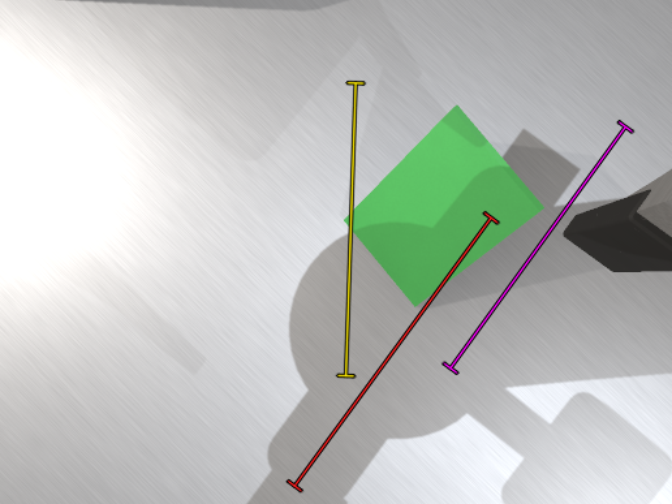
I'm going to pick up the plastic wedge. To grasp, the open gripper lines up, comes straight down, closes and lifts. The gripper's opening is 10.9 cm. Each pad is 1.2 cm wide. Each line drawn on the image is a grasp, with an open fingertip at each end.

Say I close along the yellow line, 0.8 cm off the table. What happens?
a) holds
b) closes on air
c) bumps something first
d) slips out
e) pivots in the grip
d
